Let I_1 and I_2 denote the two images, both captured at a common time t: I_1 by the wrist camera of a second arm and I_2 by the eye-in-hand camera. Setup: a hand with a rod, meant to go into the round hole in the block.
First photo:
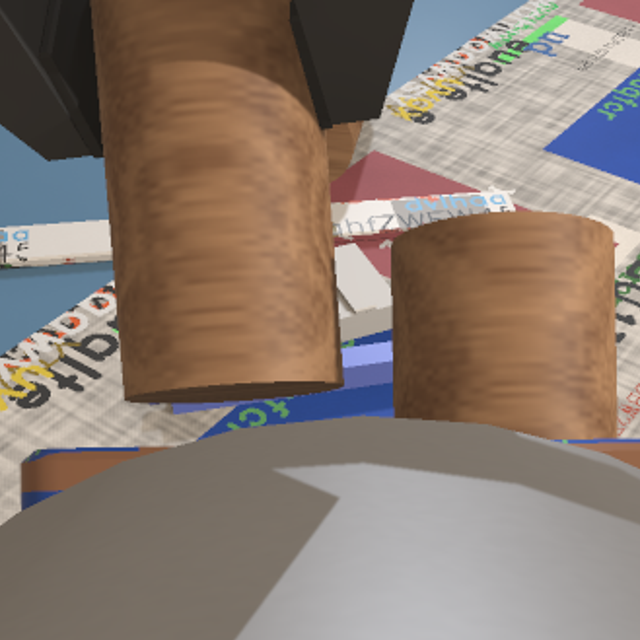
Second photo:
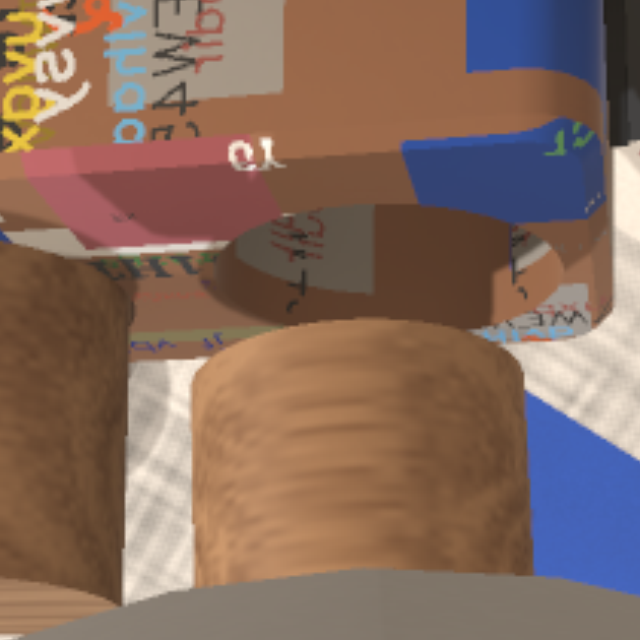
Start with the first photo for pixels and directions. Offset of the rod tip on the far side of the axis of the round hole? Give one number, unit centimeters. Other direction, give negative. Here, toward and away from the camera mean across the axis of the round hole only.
+0.1
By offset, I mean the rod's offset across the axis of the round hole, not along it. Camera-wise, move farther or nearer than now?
Nearer
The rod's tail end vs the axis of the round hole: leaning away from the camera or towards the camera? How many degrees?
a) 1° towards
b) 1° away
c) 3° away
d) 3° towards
d
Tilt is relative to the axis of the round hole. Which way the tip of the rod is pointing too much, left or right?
It points too much to the right.
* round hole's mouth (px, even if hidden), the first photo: (212,461)
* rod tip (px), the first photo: (235,393)
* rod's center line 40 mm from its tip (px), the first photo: (208,56)
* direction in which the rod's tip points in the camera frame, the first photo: [0.07, 1.00, 0.05]
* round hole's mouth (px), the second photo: (387,277)
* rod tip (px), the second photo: (357,390)
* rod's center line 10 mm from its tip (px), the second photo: (361,511)
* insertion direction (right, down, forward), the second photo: [0.01, -1.00, 0.10]
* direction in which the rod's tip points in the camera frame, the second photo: [-0.03, -0.99, 0.17]
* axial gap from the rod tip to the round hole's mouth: 0.8 cm
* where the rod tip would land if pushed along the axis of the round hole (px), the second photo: (358,288)
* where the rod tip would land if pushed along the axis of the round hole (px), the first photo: (236,462)
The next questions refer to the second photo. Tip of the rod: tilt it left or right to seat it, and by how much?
Right by 3°
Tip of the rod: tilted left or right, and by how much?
Left by 3°
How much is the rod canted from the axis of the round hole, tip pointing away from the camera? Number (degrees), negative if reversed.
+4
